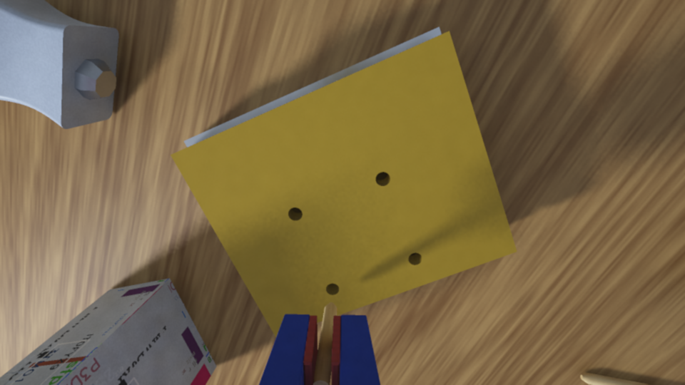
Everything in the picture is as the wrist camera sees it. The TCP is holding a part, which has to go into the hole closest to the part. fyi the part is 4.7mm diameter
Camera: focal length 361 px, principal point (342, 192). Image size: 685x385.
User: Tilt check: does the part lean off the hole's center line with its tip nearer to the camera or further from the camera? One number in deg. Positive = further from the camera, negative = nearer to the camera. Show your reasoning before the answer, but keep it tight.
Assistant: Tip at (331, 304)
30 mm back along its center line: (323, 368)
If it were straight, that would be at (327, 367)
The difference has a component of 1.8 px further from the camera
At about 2.78 px/mm, that's 1.8 / 2.78 = 0.6 mm
Its tail end leans asin(0.6 / 30) = 1° that way, so its tip points nearer to the camera
=> -1
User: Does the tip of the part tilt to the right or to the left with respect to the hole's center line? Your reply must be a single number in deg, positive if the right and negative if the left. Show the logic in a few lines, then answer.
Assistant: Tip at (331, 304)
30 mm back along its center line: (323, 368)
If it were straight, that would be at (327, 367)
The difference has a component of 4.4 px to the left
At about 3.46 px/mm, that's 4.4 / 3.46 = 1.3 mm
Its tail end leans asin(1.3 / 30) = 2° that way, so its tip points to the right
=> 2
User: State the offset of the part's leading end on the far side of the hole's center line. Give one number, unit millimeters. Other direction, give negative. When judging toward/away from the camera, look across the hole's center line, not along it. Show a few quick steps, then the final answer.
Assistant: Tip at (331, 304), hole at (332, 289)
Gap along the axis ≈ 4.9 mm
Pushed straight in, it lands at (331, 296)
Its miss has a component of 7.5 px further from the camera
Scale that way ≈ 2.28 px/mm
Offset = 7.5 / 2.28 = 3.3 mm
=> 3.3
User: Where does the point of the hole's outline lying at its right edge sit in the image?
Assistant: (339, 289)
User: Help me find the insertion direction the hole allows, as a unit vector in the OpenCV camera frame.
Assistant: [0.01, -0.31, 0.95]
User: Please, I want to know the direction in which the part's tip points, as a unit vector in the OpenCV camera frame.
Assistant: [0.05, -0.32, 0.94]
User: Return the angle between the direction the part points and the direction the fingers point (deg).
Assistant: 3
